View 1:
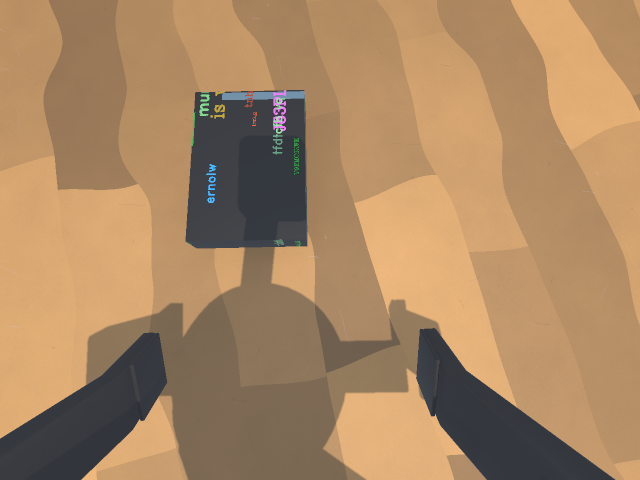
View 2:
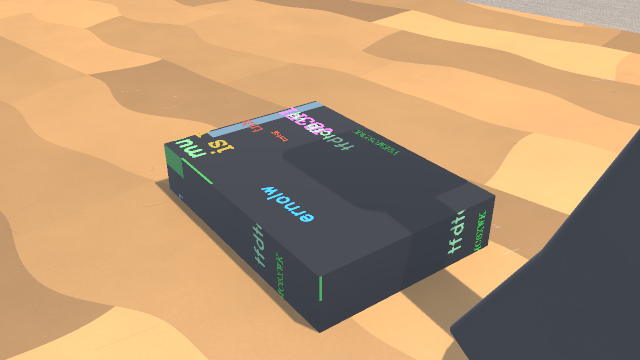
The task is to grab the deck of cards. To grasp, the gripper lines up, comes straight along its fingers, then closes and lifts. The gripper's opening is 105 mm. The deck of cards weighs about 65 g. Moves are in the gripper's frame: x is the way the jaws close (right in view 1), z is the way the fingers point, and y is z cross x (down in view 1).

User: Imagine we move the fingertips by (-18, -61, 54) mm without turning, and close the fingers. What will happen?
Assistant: It's held firmly, and lifts cleanly.

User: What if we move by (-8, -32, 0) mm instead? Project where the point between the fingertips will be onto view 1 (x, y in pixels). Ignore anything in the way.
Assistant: (267, 284)

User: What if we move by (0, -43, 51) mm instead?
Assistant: (294, 225)

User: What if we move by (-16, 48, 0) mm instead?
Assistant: (260, 448)
